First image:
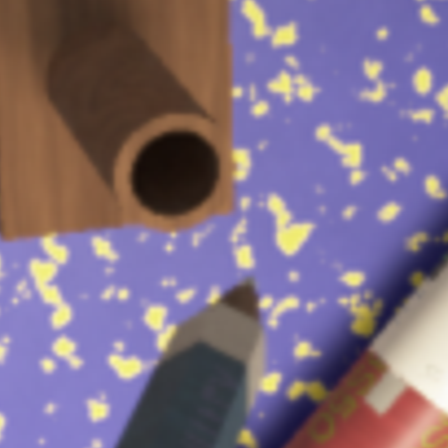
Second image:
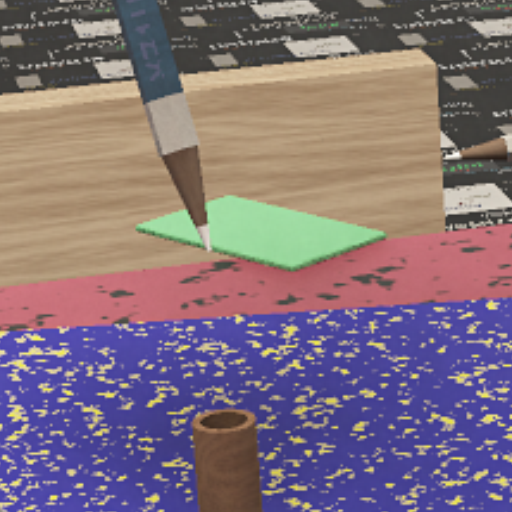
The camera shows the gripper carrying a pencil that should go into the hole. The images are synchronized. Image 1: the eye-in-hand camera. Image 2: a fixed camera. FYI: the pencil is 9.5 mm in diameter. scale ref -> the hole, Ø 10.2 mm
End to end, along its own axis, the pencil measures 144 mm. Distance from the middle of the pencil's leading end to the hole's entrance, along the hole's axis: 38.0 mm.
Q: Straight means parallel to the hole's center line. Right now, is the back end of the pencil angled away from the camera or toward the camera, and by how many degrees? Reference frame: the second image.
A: Away from the camera, 17 degrees
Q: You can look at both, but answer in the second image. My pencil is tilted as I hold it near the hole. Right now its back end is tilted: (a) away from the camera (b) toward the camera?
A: a
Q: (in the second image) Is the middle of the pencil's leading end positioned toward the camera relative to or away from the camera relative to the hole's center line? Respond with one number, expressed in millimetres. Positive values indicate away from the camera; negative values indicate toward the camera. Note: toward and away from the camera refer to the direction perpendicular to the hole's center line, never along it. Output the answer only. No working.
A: 0.5
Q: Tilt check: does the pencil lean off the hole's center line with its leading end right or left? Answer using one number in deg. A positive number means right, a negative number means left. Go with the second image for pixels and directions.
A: 12
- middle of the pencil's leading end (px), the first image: (250, 279)
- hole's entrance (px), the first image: (175, 173)
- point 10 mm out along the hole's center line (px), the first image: (195, 199)
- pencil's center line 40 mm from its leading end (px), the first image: (192, 411)
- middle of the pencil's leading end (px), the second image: (209, 251)
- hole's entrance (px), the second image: (223, 420)
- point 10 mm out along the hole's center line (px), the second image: (220, 376)
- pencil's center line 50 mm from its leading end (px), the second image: (142, 27)
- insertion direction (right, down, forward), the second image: [0.06, 0.98, 0.19]
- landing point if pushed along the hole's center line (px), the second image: (222, 419)
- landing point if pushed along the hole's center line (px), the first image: (169, 173)
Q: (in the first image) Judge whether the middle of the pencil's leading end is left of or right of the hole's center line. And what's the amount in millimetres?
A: left, 0.7 mm
